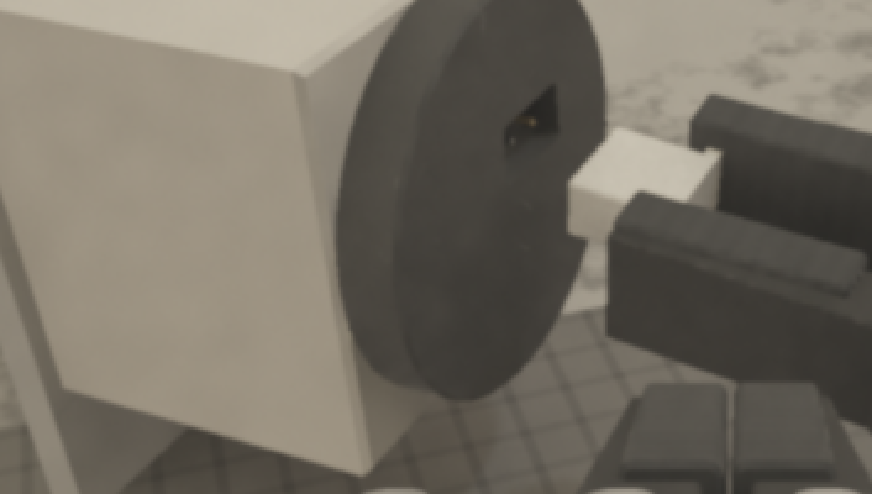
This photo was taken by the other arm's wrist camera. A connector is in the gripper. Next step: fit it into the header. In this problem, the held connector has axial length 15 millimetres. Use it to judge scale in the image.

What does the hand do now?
Tilt the connector's tail end 5° toward the top of the picture and 3° nearer to the camera, pivoting on its leading end. Twist it 4° clockwise, as seen from its tail end. Move the connector 0.44 cm toward the top of the picture and 0.52 cm further from the camera. Then push it straight in.

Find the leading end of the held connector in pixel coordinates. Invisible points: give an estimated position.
(592,178)

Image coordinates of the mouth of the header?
(532,133)

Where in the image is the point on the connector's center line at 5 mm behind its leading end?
(626,189)

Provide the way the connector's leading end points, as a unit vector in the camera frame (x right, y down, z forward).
[-0.92, -0.31, 0.22]

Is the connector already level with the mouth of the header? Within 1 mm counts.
No

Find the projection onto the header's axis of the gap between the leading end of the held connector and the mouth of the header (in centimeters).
1.24

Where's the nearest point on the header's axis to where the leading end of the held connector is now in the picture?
(613,150)

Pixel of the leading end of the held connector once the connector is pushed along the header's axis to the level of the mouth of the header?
(509,160)
